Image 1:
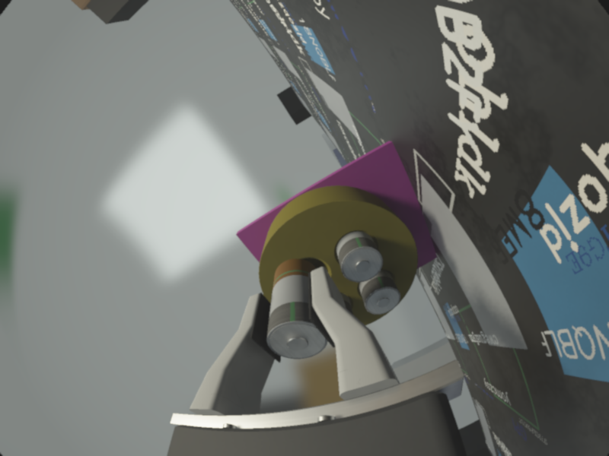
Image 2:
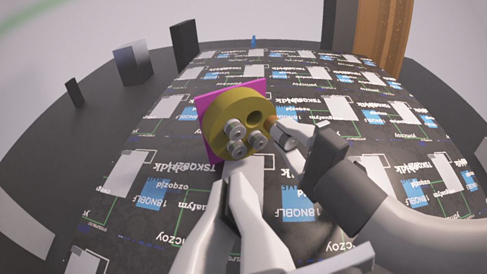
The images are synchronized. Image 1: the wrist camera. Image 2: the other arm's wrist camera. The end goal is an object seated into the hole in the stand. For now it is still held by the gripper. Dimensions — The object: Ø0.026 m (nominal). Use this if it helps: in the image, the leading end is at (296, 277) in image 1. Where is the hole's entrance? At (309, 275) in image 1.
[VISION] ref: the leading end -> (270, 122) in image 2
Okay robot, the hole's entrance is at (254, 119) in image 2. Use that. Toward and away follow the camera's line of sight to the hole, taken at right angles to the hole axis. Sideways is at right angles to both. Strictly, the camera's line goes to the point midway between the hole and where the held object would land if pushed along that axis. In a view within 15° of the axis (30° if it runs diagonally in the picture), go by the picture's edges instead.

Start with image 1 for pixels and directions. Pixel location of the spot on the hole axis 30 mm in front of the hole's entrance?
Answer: (310, 305)
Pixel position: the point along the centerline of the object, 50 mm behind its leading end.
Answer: (297, 342)
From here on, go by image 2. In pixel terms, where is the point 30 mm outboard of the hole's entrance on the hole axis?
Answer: (265, 129)
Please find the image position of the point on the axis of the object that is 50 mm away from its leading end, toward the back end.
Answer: (291, 143)
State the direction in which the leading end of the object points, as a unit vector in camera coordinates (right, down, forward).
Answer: [-0.49, -0.59, 0.64]
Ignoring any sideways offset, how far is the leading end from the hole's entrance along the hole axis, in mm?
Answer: 19.4 mm
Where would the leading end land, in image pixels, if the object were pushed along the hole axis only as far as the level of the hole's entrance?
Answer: (263, 116)
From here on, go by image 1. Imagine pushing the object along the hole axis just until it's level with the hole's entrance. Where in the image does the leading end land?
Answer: (297, 259)
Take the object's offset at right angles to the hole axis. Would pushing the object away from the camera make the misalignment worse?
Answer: No
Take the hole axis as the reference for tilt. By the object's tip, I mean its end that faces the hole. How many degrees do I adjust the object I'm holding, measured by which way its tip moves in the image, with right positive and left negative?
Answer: 2°
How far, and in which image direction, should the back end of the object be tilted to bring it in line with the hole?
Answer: 2° to the left
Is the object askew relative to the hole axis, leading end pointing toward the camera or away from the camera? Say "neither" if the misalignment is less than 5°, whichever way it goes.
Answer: neither
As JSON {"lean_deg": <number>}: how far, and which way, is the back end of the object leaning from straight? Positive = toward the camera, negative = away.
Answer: {"lean_deg": 3}
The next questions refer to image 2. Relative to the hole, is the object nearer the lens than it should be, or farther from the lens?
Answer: Farther
